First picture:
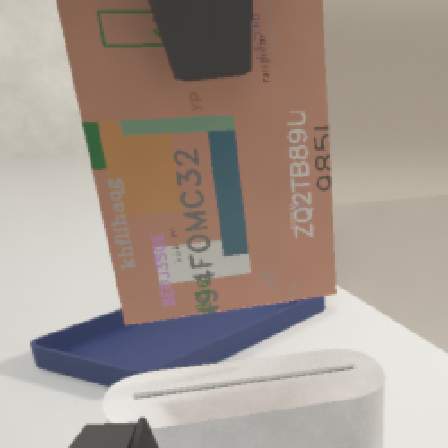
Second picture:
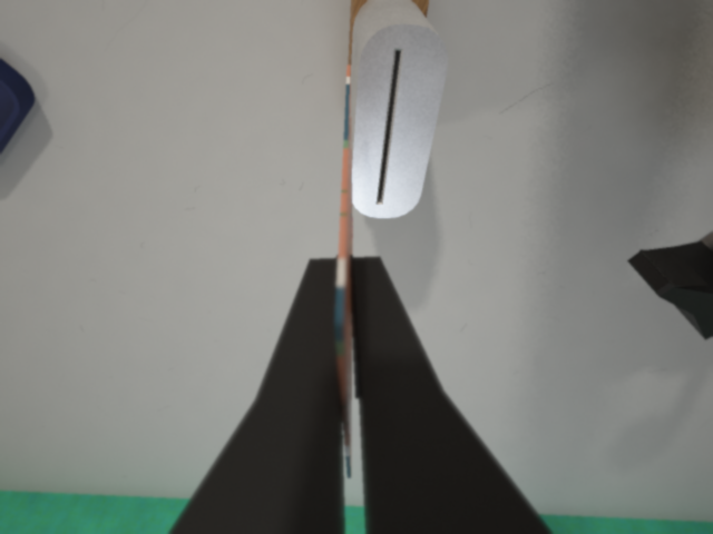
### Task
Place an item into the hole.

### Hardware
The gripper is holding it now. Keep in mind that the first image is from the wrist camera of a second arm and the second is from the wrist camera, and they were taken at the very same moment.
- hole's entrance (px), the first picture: (249, 380)
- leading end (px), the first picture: (236, 308)
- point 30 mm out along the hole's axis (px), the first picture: (238, 266)
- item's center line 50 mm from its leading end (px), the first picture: (209, 94)
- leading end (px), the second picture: (350, 155)
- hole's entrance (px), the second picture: (387, 137)
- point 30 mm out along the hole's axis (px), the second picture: (398, 185)
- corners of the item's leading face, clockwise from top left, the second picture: (347, 70), (350, 70), (352, 219), (350, 219)
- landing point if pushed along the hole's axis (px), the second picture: (348, 136)
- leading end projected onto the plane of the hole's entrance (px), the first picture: (241, 356)

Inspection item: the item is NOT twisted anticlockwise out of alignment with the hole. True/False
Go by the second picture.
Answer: False

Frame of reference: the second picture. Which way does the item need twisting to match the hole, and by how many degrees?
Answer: Clockwise, 4.0°

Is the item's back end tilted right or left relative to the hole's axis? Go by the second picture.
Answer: left

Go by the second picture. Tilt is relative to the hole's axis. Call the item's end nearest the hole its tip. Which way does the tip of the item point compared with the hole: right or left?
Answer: Right

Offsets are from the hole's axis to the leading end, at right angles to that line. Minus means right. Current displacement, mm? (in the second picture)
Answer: 13.1 mm

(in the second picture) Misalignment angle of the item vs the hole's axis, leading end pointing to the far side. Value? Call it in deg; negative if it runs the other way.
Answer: -0.4

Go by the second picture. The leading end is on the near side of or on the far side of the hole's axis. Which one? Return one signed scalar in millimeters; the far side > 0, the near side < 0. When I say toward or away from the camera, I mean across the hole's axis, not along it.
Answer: -3.2

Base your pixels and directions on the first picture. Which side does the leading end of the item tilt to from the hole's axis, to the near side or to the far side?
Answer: near side

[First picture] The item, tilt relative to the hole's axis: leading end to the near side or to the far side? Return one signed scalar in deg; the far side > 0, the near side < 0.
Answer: -2.4
